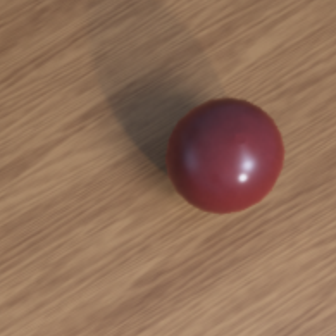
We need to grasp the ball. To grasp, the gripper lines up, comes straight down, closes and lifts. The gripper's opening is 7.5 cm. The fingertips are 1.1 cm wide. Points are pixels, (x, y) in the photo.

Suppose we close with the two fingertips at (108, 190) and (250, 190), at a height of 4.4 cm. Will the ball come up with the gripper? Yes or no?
No
